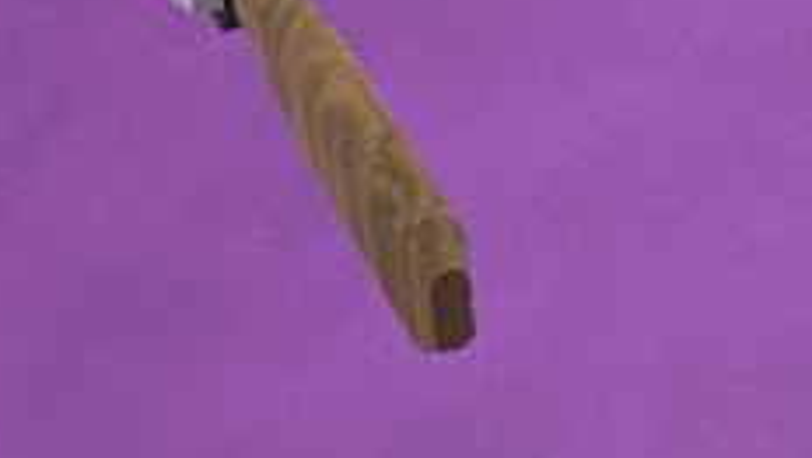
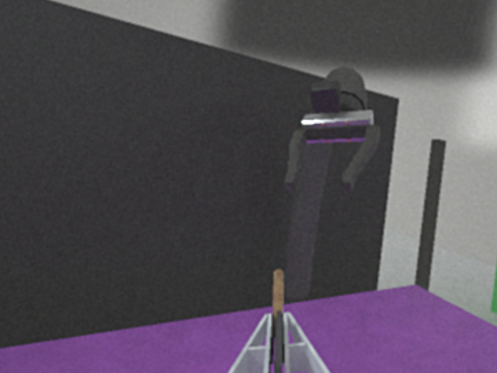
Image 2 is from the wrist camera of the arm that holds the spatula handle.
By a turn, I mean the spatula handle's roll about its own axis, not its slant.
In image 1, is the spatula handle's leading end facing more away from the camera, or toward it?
toward
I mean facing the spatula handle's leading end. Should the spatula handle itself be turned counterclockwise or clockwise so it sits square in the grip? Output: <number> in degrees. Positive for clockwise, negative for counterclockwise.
4
